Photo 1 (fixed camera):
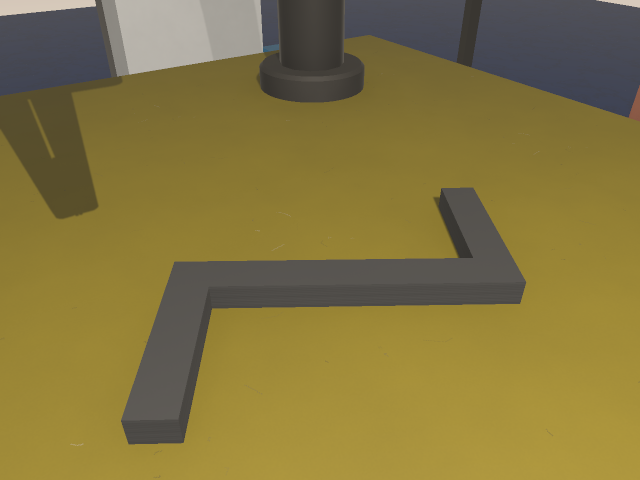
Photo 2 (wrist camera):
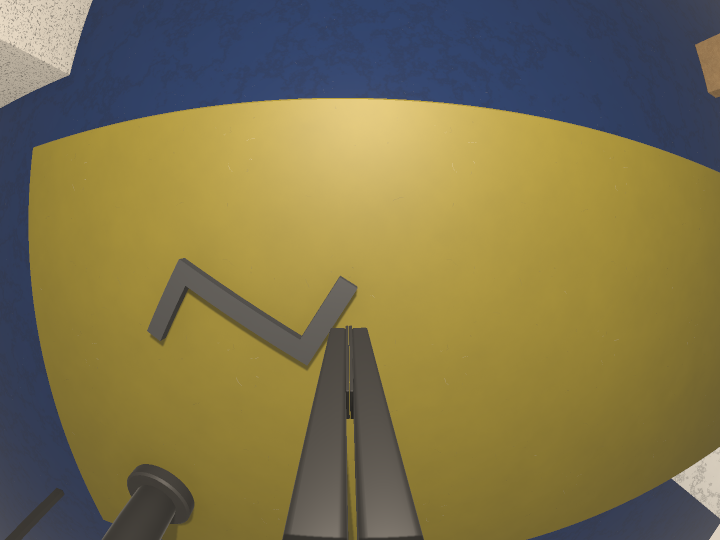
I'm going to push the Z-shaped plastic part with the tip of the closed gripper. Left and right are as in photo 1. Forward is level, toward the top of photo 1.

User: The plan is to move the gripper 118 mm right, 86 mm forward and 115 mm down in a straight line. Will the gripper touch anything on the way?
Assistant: No.
